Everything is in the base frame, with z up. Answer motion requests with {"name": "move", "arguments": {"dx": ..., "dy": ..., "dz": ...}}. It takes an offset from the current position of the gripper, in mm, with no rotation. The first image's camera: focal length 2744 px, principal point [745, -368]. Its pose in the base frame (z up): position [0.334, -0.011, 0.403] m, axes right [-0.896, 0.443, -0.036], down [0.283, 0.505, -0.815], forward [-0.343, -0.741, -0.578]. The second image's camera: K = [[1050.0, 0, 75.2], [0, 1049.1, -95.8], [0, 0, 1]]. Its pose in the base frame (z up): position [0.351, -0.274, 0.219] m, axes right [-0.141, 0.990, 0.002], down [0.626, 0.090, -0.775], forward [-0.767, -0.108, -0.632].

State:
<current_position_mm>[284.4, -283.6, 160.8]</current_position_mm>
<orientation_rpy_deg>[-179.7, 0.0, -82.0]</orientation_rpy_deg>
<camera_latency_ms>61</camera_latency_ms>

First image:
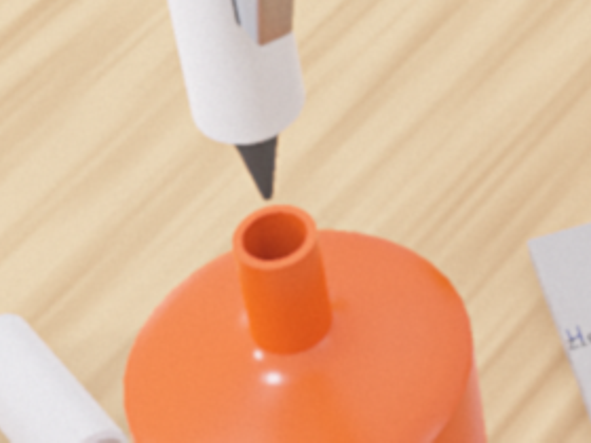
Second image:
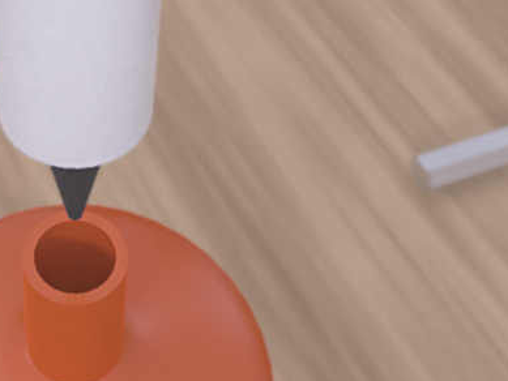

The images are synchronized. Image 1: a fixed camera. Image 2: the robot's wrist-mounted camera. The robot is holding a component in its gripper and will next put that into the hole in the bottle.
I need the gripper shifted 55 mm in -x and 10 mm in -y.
{"name": "move", "arguments": {"dx": -55.0, "dy": -10.0, "dz": 0.0}}
